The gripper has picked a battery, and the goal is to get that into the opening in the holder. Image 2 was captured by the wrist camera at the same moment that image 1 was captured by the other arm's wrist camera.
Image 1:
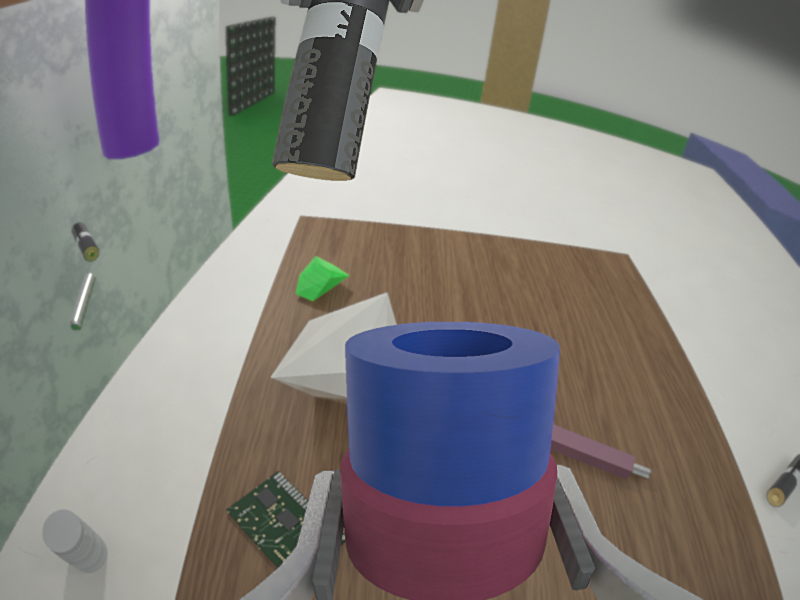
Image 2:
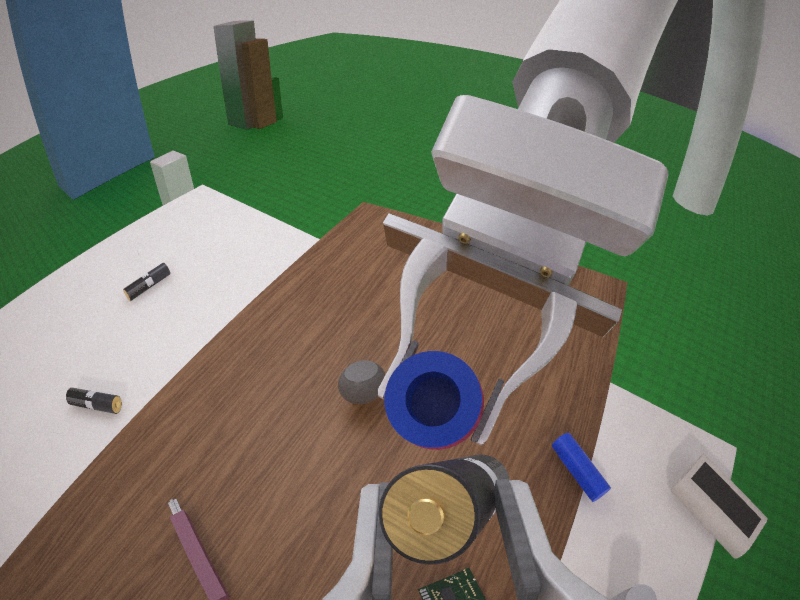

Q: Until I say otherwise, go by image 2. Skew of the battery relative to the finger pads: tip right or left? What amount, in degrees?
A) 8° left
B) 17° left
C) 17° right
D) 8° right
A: C
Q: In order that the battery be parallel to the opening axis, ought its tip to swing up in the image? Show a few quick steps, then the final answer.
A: Tip at (480, 483)
50 mm back along its center line: (427, 515)
If it were straight, that would be at (493, 527)
The difference has a component of 11.5 px up in the image
At about 7.09 px/mm, that's 11.5 / 7.09 = 1.6 mm
Its rear end leans asin(1.6 / 50) = 2° that way, so its tip points down in the image
Answer: yes
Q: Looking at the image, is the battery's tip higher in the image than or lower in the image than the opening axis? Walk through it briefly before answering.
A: Tip at (480, 483), opening at (432, 398)
Gap along the axis ≈ 25.6 mm
Pushed straight in, it lands at (477, 473)
Its miss has a component of 75.5 px down in the image
Scale that way ≈ 3.32 px/mm
Offset = 75.5 / 3.32 = 22.7 mm
Answer: lower
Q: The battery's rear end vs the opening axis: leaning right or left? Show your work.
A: Tip at (480, 483)
50 mm back along its center line: (427, 515)
If it were straight, that would be at (493, 527)
The difference has a component of 66.4 px left
At about 7.5 px/mm, that's 66.4 / 7.5 = 8.9 mm
Its rear end leans asin(8.9 / 50) = 10° that way, so its tip points right
Answer: left
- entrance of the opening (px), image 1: (452, 341)
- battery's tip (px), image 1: (313, 173)
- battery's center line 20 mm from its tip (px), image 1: (334, 65)
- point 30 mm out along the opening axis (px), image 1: (450, 123)
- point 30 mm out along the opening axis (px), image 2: (424, 390)
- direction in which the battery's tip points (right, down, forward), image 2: [0.32, 0.29, 0.90]
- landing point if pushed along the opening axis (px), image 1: (316, 322)
